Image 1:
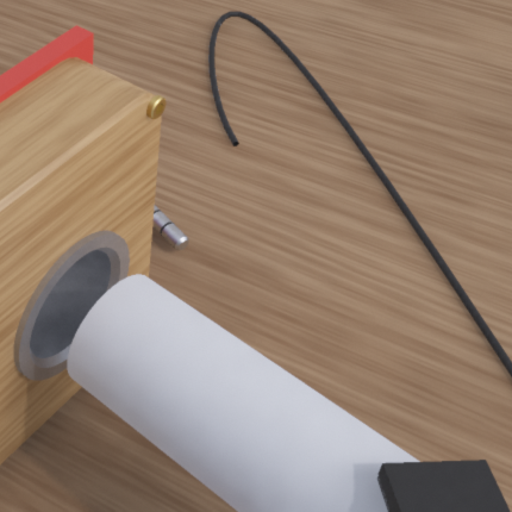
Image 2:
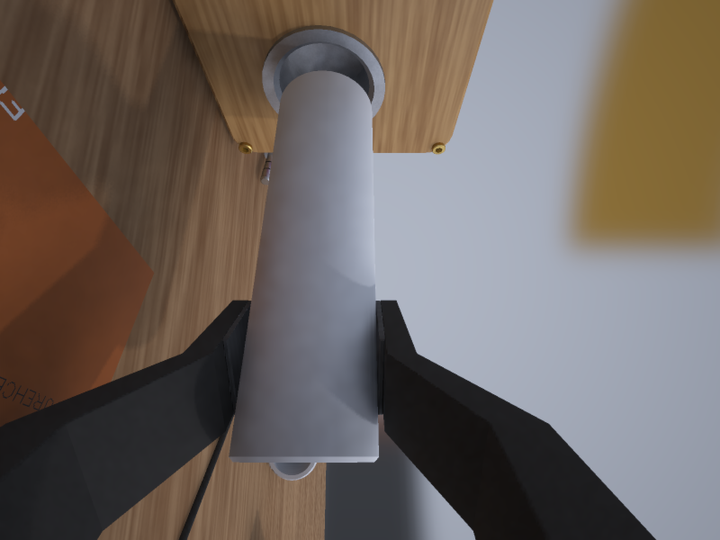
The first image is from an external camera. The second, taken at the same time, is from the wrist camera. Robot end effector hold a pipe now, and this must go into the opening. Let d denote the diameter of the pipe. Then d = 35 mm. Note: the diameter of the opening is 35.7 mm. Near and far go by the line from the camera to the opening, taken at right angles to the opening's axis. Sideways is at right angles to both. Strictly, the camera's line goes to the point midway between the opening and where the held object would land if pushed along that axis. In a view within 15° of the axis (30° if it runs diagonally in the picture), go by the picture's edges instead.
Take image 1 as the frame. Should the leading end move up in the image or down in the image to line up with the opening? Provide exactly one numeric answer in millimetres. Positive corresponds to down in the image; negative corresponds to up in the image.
0.7
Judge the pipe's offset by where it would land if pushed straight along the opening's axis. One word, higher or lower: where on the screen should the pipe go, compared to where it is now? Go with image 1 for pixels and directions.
lower
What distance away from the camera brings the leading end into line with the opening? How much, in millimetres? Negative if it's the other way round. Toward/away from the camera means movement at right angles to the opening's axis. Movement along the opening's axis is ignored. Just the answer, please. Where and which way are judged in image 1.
1.1
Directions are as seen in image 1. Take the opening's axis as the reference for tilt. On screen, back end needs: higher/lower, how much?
Higher, 2°
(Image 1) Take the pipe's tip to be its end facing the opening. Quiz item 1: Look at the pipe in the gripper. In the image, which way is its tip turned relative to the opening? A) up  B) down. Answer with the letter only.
A
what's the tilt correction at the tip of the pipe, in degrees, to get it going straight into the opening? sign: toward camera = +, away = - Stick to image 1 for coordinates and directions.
+2°
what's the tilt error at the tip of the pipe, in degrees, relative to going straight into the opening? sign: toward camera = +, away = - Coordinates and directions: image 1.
-2°
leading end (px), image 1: (110, 328)
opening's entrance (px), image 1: (76, 308)
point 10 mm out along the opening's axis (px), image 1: (103, 326)
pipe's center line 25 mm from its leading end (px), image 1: (182, 381)
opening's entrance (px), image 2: (324, 90)
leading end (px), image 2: (326, 113)
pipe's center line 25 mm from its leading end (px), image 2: (323, 162)
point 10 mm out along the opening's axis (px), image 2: (323, 108)
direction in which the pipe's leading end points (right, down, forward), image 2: [0.00, -0.89, 0.45]
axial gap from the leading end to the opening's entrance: 12.4 mm
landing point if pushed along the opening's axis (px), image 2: (327, 90)
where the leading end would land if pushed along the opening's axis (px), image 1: (76, 305)
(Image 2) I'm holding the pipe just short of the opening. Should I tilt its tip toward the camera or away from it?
Toward the camera.
